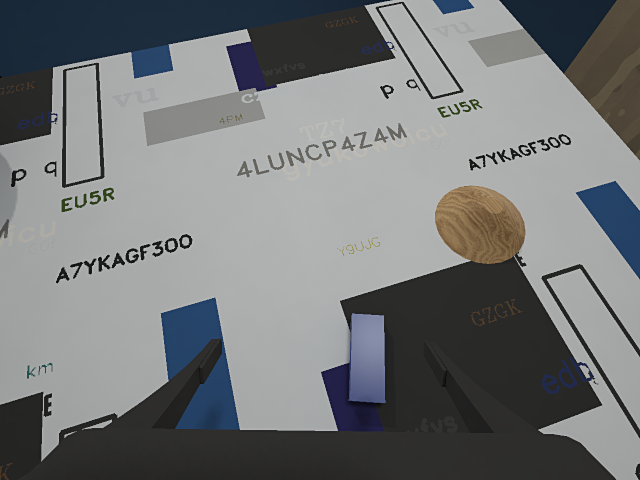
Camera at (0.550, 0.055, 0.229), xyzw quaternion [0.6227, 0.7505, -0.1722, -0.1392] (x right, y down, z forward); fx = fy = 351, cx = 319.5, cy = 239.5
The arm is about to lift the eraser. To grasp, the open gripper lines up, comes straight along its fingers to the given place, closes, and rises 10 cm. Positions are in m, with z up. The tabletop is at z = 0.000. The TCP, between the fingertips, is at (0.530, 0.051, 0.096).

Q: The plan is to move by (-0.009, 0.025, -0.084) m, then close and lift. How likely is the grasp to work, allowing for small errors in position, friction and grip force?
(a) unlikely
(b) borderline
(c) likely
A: b
